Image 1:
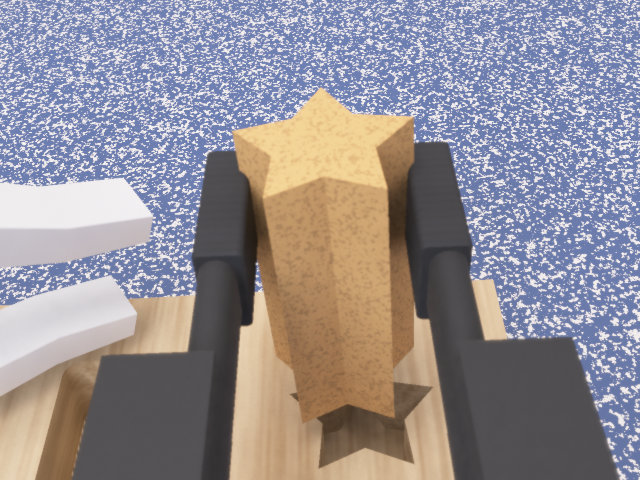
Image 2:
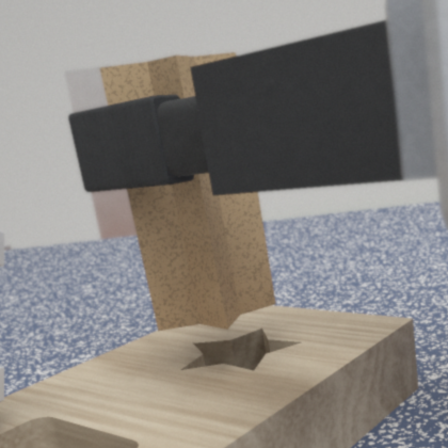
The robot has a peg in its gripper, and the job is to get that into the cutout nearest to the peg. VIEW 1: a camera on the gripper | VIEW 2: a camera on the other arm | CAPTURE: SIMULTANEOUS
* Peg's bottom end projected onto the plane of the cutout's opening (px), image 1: (347, 399)
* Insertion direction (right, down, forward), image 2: [0.11, 0.95, 0.30]

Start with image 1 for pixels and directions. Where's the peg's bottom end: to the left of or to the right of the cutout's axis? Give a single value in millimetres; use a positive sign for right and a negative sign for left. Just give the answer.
-4

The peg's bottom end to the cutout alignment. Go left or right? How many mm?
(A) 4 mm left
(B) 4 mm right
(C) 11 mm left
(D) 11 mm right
B
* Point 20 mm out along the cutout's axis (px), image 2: (227, 283)

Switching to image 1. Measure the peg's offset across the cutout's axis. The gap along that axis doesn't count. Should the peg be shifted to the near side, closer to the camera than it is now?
Yes

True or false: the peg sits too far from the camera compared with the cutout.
True
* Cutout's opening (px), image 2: (238, 349)

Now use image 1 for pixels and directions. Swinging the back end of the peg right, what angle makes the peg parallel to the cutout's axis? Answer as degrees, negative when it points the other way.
1

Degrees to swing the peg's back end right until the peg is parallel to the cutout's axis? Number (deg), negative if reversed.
1
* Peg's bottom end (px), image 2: (214, 312)
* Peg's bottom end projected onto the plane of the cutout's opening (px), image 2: (221, 352)
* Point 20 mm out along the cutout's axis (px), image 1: (360, 359)
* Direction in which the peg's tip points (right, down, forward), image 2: [0.13, 0.94, 0.32]
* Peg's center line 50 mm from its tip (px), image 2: (180, 130)
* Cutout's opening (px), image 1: (362, 410)
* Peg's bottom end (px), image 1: (345, 369)
